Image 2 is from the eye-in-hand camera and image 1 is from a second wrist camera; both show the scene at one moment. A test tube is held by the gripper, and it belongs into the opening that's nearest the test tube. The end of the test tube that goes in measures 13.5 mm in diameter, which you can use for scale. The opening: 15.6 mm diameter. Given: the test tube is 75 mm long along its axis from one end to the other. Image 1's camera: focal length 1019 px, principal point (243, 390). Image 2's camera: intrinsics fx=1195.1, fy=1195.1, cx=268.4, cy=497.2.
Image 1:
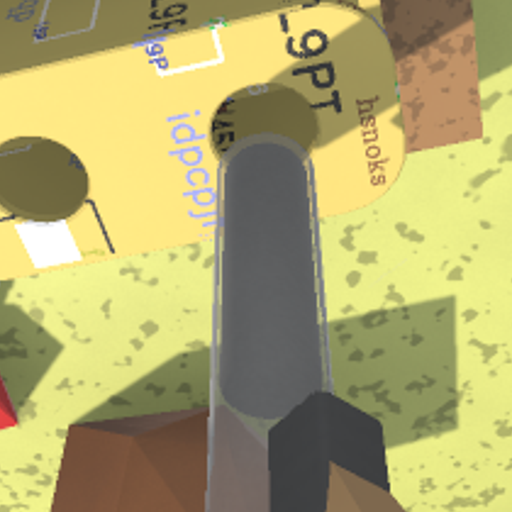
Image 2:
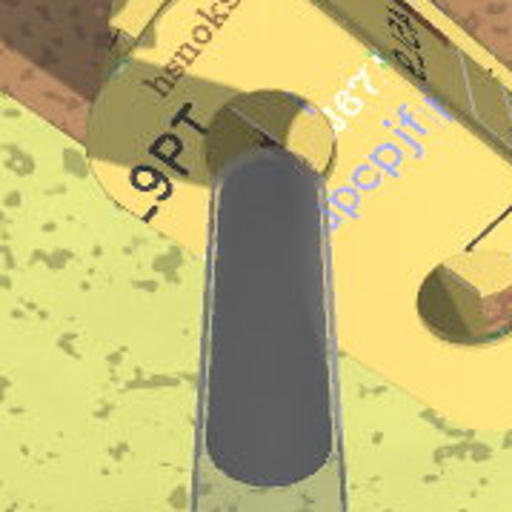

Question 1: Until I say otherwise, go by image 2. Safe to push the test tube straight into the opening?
Yes. It's lined up and straight, so push it straight in.
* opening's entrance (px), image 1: (264, 134)
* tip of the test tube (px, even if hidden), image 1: (265, 171)
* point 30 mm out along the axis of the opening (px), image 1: (268, 264)
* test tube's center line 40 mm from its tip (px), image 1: (270, 375)
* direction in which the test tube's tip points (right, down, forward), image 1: [0.00, -0.72, 0.70]
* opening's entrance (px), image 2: (268, 152)
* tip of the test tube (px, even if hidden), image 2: (268, 196)
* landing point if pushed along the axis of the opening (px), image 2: (268, 152)
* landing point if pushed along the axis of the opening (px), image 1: (264, 134)
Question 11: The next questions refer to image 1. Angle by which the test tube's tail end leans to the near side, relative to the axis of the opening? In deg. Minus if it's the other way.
0
